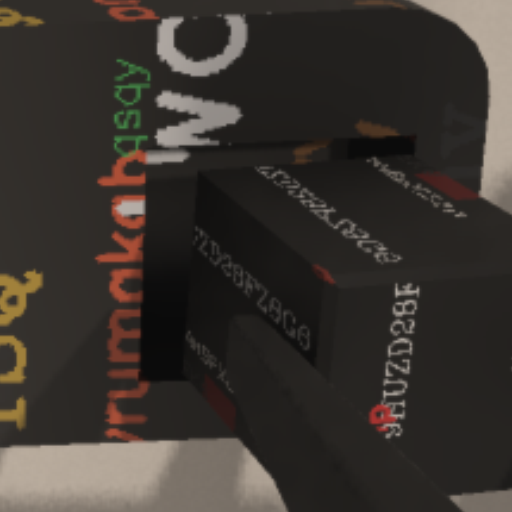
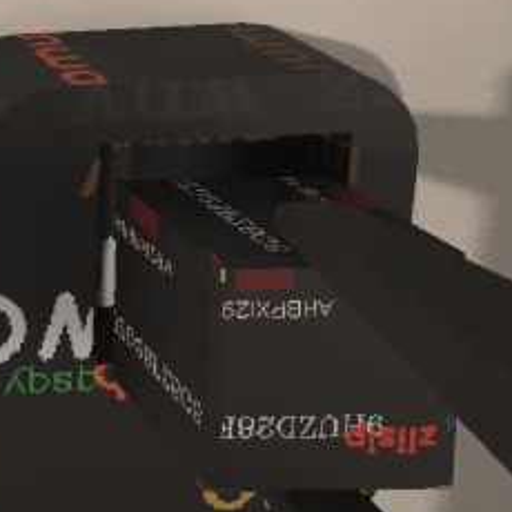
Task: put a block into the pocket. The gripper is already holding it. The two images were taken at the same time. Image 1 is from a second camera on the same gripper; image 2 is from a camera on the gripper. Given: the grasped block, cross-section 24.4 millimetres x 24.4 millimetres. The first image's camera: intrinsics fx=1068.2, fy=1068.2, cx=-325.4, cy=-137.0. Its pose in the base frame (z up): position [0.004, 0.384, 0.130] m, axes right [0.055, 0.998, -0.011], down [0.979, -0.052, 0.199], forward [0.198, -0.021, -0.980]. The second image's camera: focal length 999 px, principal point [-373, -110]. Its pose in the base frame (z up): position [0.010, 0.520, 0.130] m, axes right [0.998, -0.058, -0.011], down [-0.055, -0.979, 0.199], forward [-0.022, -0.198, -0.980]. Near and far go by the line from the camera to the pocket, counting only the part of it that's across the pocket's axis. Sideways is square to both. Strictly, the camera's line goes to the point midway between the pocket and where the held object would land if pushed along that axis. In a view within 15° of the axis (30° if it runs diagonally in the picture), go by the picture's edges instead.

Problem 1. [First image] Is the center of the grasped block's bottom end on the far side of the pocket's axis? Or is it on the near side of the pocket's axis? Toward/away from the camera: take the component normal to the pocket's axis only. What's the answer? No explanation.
Near side
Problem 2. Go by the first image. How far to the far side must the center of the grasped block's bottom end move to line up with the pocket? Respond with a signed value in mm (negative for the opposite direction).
2.3
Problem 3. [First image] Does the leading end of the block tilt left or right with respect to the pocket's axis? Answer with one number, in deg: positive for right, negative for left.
-5
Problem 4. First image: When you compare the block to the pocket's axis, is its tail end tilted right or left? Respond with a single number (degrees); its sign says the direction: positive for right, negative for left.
5
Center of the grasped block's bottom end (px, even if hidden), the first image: [290, 260]
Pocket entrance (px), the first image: [273, 262]
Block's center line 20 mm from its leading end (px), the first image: [432, 380]
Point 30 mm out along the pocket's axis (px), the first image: [458, 455]
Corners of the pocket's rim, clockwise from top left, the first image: [146, 147], [416, 134], [395, 371], [138, 382]
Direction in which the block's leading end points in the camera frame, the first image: [-0.10, -0.19, 0.98]
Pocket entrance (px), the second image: [218, 251]
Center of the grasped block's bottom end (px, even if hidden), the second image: [214, 275]
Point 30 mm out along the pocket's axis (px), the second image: [401, 429]
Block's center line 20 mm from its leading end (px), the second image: [329, 371]
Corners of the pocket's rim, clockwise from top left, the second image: [99, 144], [352, 131], [332, 354], [91, 365]
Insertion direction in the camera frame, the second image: [0.01, -0.20, 0.98]
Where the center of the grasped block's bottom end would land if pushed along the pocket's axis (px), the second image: [196, 256]
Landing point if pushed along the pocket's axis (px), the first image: [270, 240]
